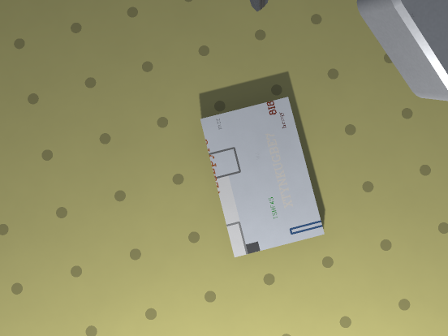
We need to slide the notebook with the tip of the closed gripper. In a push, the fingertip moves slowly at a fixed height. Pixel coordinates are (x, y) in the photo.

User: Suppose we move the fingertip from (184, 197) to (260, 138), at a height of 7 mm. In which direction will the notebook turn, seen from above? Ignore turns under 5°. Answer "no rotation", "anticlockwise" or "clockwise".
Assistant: clockwise
